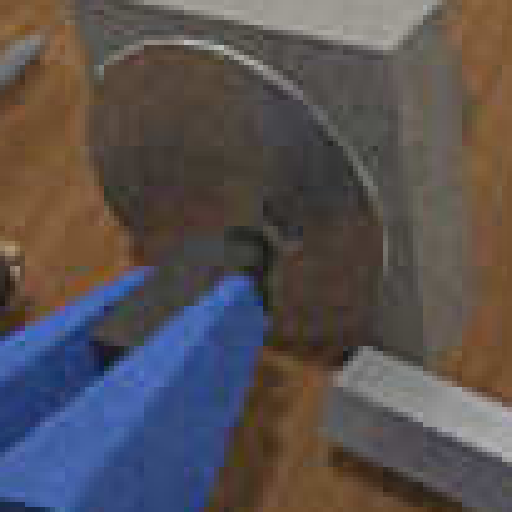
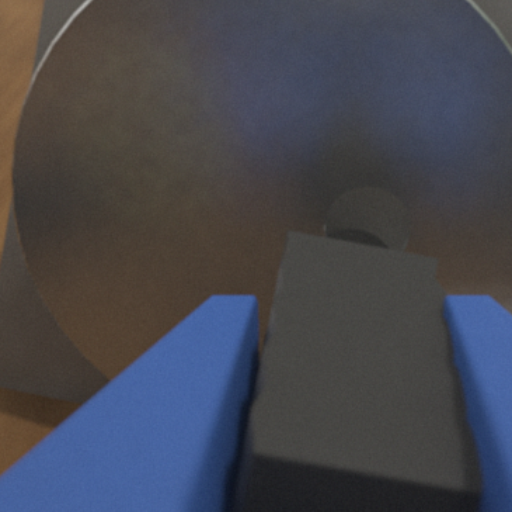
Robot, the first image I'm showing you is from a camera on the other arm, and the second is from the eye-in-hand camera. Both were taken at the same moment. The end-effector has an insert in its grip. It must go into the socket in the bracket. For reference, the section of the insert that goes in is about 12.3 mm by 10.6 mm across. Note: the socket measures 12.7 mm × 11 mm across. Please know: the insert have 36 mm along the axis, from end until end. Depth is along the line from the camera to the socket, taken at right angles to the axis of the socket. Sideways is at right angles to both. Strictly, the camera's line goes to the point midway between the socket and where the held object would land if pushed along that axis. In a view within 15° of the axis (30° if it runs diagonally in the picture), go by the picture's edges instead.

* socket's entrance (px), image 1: [280, 218]
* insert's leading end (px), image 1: [252, 247]
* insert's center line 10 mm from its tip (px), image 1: [221, 281]
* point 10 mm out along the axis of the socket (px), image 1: [250, 250]
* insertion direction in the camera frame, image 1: [0.44, -0.52, 0.73]
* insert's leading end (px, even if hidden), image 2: [350, 269]
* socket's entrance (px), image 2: [367, 228]
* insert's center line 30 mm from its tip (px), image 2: [350, 486]
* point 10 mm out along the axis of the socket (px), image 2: [369, 269]
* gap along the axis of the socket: 7.2 mm
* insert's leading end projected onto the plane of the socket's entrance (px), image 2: [350, 240]
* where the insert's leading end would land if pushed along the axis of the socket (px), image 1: [273, 225]
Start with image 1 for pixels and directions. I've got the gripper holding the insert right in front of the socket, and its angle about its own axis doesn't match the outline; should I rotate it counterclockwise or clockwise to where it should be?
Rotate it 2° clockwise.
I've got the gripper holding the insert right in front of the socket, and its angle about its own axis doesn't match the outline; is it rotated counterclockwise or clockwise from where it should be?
It's rotated 2° counterclockwise from where it should be.
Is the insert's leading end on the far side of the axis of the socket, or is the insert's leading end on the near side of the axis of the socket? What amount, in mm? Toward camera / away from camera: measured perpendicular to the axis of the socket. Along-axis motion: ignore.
far side, 2.7 mm
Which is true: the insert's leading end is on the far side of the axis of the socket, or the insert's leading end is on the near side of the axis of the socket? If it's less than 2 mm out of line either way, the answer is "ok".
far side
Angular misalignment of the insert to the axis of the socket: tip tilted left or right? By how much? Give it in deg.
0 deg
